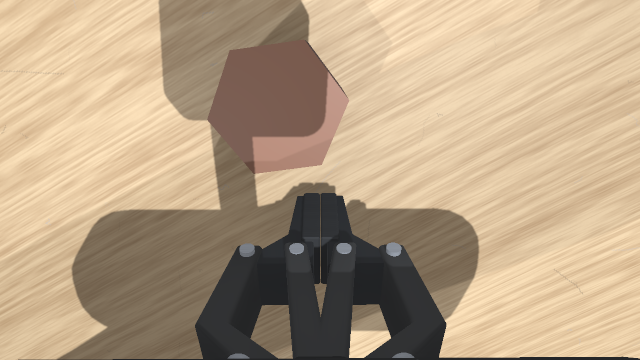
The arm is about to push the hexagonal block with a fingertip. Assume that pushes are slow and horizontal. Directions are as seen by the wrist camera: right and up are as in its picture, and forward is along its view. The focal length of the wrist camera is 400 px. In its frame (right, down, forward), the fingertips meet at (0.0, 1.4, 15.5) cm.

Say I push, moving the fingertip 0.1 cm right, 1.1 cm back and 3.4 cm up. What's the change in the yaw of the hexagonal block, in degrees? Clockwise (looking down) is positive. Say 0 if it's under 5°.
-23

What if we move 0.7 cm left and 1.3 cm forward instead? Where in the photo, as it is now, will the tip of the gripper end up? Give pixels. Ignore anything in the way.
(302, 212)

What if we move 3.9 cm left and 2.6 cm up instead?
(218, 147)

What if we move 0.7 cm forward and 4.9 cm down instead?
(320, 334)
